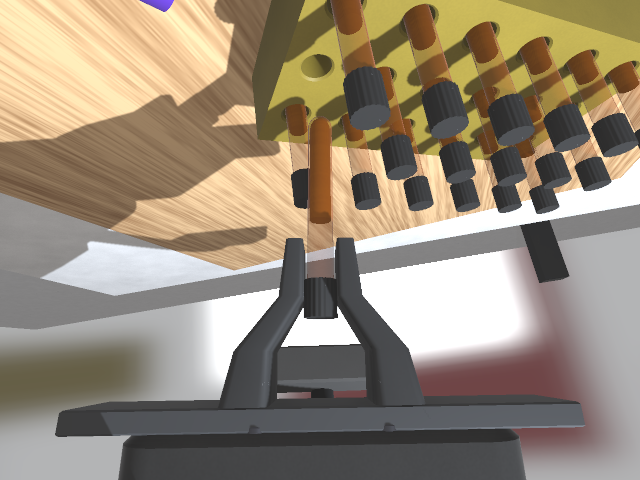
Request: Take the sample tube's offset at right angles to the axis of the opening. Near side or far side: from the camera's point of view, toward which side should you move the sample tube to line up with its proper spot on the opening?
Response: Near side

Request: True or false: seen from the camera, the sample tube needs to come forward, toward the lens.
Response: True

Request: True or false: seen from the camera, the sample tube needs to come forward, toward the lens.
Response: True

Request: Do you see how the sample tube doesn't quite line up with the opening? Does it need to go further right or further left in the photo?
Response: It needs to go further right.

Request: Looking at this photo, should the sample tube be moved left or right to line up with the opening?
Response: It should be moved right.

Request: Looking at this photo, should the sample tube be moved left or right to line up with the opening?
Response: It should be moved right.

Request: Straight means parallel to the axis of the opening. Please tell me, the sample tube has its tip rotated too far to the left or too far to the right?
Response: Too far to the right.

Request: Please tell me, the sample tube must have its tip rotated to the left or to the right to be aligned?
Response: To the left.
